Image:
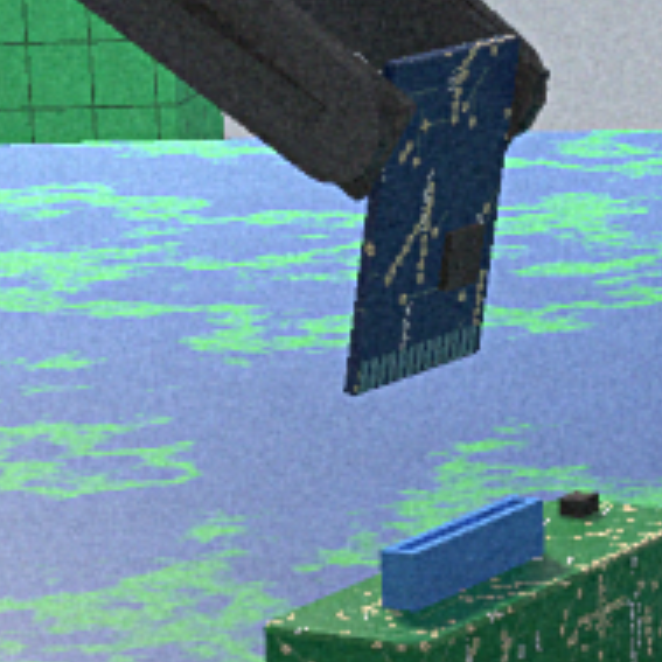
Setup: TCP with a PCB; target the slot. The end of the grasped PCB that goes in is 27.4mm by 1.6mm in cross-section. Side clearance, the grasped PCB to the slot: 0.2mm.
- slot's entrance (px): (463, 523)

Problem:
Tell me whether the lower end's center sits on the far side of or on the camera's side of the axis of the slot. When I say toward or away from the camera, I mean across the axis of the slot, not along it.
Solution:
camera's side
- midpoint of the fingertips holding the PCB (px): (456, 137)

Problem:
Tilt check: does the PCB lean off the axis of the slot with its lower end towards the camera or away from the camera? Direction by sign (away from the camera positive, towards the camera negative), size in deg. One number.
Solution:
6
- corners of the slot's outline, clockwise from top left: (395, 548), (514, 498), (528, 500), (410, 550)
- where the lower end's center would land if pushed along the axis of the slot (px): (420, 552)
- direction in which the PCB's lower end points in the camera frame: [-0.10, 0.95, 0.30]
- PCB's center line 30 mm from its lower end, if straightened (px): (400, 118)

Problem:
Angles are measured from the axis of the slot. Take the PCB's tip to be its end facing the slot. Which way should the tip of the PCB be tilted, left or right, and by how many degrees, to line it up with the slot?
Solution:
Right, 10 degrees

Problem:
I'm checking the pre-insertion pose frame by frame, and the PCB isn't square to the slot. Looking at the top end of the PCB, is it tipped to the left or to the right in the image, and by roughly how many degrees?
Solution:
To the right, about 10°
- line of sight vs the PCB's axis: 73 degrees
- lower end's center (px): (412, 373)
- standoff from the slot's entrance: 2.2 cm
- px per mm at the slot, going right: 8.2
